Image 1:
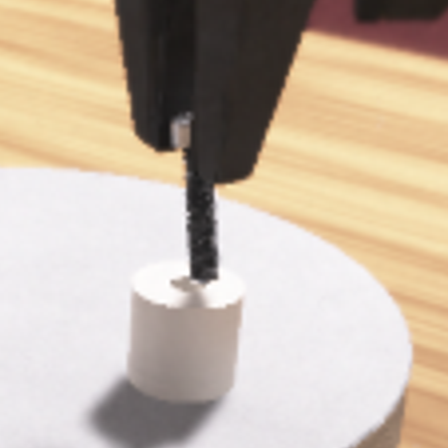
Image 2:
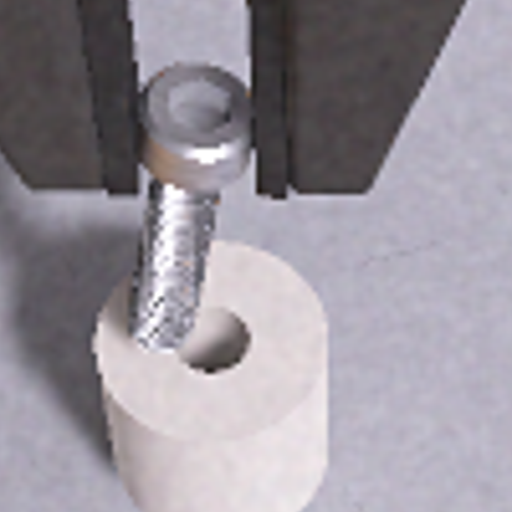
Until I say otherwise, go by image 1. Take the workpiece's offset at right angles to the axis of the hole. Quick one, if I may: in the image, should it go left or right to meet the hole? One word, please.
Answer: left
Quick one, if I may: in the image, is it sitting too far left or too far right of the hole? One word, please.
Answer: right
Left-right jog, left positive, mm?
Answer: 1.9 mm
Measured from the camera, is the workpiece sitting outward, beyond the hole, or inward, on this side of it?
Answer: Inward
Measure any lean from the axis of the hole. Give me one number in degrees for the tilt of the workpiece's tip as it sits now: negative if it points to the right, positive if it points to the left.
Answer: -7°
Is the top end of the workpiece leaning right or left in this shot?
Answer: Left.
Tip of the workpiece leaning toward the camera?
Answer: Yes
